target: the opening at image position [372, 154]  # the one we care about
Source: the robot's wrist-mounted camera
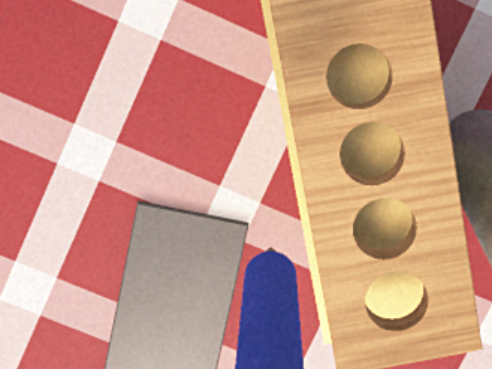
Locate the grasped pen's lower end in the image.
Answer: (270, 249)
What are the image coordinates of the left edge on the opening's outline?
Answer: (340, 160)
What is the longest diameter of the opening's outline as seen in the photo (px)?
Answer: 66 px
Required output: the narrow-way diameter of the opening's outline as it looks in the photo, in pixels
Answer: 63 px
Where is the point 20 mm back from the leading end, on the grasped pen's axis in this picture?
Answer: (270, 284)
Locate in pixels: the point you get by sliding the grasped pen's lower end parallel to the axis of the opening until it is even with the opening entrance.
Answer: (271, 203)
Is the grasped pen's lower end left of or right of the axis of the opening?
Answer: Left
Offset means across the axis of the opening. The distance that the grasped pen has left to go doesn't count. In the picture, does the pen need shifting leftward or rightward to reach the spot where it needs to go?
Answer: It needs shifting rightward.
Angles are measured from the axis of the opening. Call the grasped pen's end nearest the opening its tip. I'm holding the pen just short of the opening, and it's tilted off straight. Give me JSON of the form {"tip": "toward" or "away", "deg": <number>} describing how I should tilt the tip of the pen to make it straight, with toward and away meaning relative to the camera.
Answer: {"tip": "toward", "deg": 3}
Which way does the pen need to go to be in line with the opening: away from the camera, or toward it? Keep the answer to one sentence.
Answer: It needs to go toward the camera.
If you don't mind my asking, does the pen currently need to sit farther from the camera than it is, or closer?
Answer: closer
